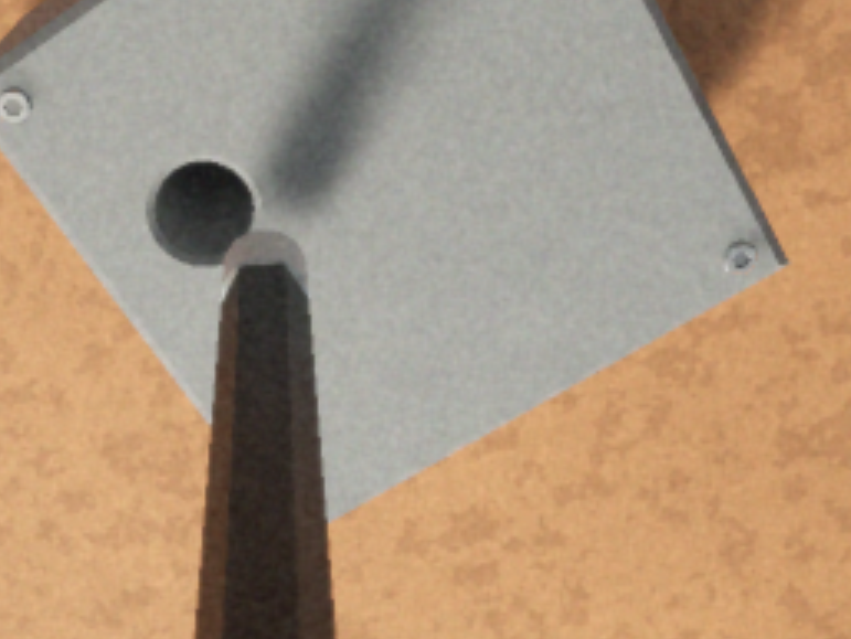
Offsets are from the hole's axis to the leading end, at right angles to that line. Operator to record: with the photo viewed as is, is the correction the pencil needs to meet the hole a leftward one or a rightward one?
Leftward
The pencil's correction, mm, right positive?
-8.2 mm
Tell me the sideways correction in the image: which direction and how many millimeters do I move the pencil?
Left, 8.2 mm
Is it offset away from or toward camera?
Away
